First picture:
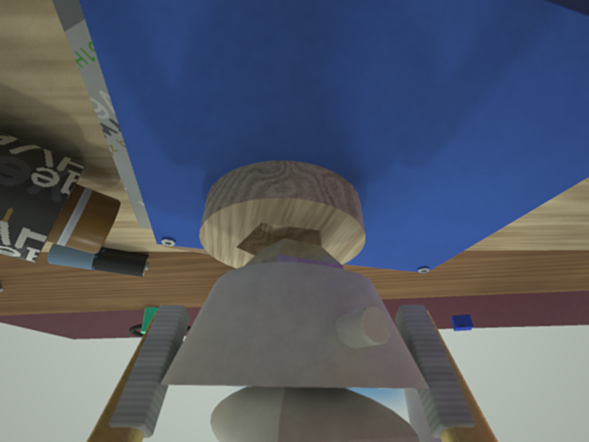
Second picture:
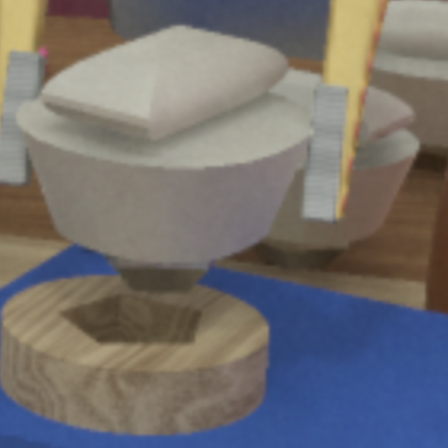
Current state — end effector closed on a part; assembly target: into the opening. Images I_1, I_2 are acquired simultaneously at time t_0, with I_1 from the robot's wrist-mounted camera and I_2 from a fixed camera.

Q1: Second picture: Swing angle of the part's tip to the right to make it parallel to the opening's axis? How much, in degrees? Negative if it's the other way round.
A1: -1
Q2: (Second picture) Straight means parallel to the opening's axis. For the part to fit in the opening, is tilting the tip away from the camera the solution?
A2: No
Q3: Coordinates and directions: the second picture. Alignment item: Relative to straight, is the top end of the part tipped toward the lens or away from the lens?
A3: The top end is tipped 2° toward the lens.
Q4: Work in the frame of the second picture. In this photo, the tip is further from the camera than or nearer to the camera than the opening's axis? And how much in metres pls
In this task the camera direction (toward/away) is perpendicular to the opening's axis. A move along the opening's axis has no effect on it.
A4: further, 0.008 m
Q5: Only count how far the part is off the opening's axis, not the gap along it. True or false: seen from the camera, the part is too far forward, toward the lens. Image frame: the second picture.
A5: False
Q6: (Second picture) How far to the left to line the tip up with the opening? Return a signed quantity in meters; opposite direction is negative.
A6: 0.004
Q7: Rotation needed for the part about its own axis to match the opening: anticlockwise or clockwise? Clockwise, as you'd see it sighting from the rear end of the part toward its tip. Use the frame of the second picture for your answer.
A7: anticlockwise
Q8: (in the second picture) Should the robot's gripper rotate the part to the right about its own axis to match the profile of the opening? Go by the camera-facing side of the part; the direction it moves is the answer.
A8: yes
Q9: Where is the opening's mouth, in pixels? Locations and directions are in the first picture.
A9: [282, 245]
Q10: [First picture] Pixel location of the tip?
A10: [292, 251]
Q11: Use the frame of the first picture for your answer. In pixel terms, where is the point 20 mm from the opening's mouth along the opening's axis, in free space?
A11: [281, 308]
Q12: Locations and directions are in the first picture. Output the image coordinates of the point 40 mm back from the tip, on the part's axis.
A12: [289, 420]
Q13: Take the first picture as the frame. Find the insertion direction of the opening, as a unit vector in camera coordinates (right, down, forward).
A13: [0.00, -0.84, 0.55]
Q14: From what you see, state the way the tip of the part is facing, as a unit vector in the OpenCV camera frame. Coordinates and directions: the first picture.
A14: [0.01, -0.86, 0.51]
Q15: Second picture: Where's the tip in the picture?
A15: [159, 278]
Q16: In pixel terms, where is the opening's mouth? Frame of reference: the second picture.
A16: [134, 320]
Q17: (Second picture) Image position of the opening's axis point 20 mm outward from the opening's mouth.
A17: [140, 223]
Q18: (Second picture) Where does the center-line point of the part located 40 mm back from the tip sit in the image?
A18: [167, 86]
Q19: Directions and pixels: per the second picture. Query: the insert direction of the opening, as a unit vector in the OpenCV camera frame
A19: [-0.05, 0.98, 0.19]
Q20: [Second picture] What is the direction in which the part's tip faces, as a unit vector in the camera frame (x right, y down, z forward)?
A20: [-0.03, 0.97, 0.22]
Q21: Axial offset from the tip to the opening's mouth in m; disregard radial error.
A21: 0.006 m
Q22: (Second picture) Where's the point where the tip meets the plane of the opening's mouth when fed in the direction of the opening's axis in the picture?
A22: [157, 308]
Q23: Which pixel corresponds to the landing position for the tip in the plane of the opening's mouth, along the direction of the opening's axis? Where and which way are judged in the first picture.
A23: [292, 233]
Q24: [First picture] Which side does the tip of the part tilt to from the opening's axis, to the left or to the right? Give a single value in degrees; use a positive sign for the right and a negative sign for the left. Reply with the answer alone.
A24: 0
